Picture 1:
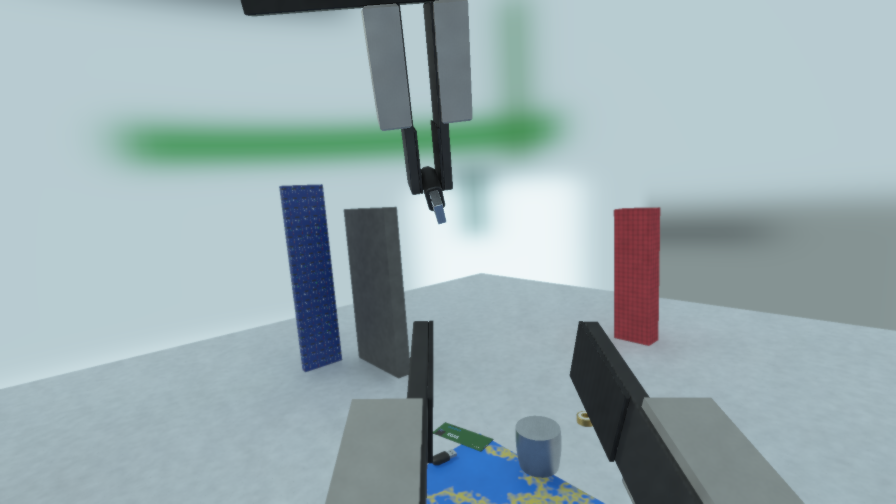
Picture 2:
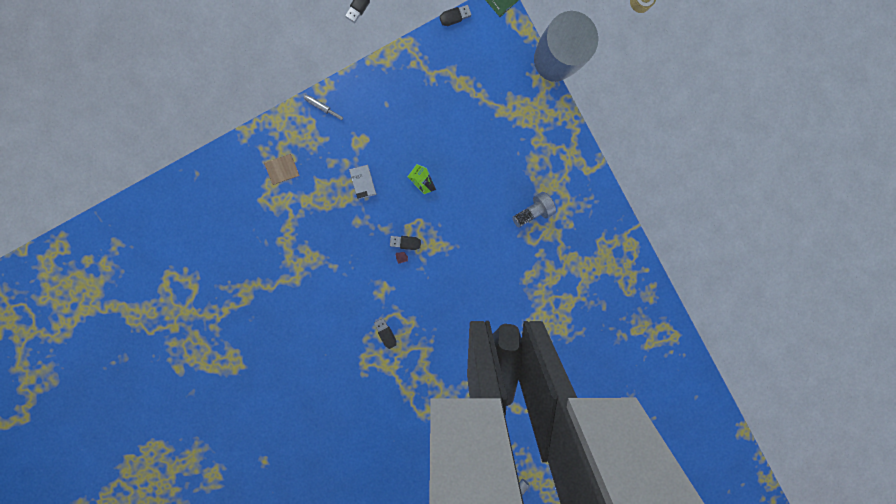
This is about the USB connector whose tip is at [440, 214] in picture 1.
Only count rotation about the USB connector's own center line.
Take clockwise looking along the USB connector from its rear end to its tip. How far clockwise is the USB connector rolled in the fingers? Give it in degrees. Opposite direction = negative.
+9.1

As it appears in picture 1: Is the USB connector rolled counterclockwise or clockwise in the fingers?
Counterclockwise

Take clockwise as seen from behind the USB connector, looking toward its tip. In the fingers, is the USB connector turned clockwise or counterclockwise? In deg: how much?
9.1 degrees clockwise

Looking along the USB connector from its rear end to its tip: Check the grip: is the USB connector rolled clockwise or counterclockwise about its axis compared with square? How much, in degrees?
9.1 degrees clockwise
